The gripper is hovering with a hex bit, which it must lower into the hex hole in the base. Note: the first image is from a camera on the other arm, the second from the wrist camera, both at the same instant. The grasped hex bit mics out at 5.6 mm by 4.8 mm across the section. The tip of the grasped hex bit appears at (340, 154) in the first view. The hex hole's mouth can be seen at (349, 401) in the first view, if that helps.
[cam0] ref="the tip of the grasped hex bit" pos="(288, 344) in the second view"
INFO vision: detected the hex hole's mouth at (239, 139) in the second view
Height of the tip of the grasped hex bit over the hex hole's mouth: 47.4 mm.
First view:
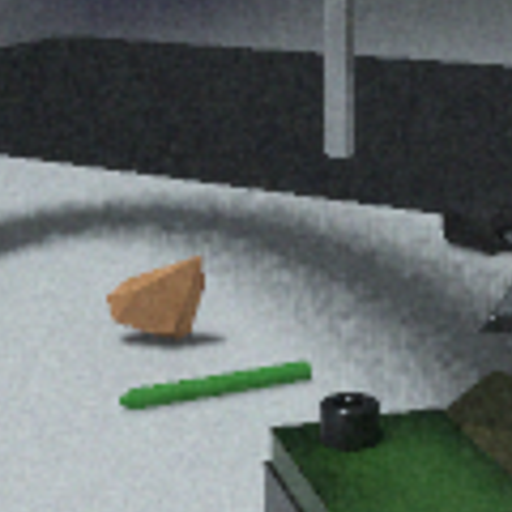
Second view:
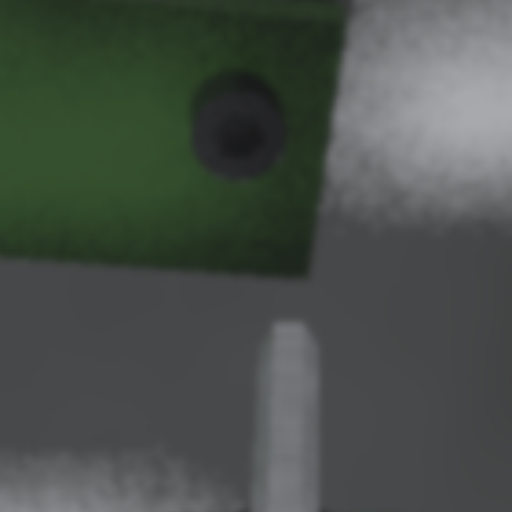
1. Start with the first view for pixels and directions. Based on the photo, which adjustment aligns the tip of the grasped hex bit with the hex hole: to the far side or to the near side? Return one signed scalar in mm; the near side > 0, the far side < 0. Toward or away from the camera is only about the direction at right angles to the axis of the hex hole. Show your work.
The first view: leading end at (340, 154), hex hole at (349, 401)
The second view: leading end at (288, 344), hex hole at (239, 139)
Let g be the gap along the axis, d the offset away from the first view's camera, and s the offset to the right in the first view
s ≈ 0.0 mm
In the first view it looks 45.1 mm out along the axis: 0.94 g + 0.34 d = 45.1
In the second view it looks 1.2 mm across the axis (right is positive): 0.85 d - 0.53 s = 1.2
Solving: g = 47.5 mm, d = 1.4 mm
Final answer: +1.4
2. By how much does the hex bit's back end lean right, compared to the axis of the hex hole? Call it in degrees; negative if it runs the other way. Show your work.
Leading end at (340, 154)
20 mm back along its center line: (340, 51)
If it were straight, that would be at (336, 49)
The difference has a component of 3.6 px right
At about 5.39 px/mm, that's 3.6 / 5.39 = 0.7 mm
Its back end leans asin(0.7 / 20) = 2° that way, so its leading end points left
Final answer: +2
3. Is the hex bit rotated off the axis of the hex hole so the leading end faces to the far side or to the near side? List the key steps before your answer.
If it were straight, the hex bit would be seen about 78° from end-on
It's seen about 73° from end-on
Its back end leans 78 - 73 = 5° to the near side, so its leading end points to the far side
Final answer: Far side
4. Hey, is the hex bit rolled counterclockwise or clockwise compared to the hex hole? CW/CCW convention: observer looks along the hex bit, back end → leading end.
Counterclockwise
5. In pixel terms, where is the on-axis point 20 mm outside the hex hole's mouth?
(345, 299)
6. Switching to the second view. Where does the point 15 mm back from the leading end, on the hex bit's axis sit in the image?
(287, 427)
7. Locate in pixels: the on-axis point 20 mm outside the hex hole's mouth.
(253, 214)
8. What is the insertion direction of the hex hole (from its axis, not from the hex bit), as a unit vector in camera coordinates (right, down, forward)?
[-0.13, -0.46, 0.88]
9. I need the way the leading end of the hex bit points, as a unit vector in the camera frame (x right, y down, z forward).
[-0.03, -0.46, 0.89]
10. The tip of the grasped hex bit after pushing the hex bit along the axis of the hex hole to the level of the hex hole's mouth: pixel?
(250, 142)
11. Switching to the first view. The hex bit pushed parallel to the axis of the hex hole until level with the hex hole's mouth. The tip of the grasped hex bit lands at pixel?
(348, 399)
